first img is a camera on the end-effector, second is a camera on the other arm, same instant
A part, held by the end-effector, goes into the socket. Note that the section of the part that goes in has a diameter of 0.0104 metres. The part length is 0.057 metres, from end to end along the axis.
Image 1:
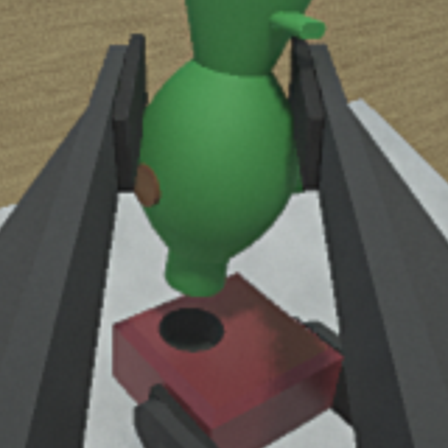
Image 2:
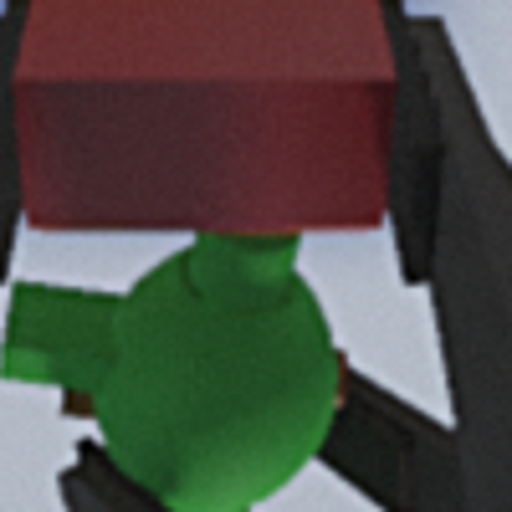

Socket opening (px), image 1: (191, 329)
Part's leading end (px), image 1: (193, 281)
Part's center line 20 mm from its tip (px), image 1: (213, 175)
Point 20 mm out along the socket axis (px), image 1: (197, 239)
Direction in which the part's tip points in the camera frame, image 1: [-0.16, 0.94, 0.28]
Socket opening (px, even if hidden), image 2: (253, 121)
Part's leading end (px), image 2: (252, 218)
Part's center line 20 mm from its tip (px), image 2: (218, 363)
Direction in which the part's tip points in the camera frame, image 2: [0.16, -0.82, -0.55]
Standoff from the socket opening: 11.2 mm
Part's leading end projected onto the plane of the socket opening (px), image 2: (254, 121)
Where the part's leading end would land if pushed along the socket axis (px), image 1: (190, 329)

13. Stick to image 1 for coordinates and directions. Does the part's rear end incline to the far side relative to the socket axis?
Yes

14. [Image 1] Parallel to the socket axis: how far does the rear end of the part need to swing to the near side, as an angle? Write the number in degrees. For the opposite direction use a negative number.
8

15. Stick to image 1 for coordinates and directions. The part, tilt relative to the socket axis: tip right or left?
Left

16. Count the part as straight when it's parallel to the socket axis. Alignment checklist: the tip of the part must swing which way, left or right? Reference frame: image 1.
right
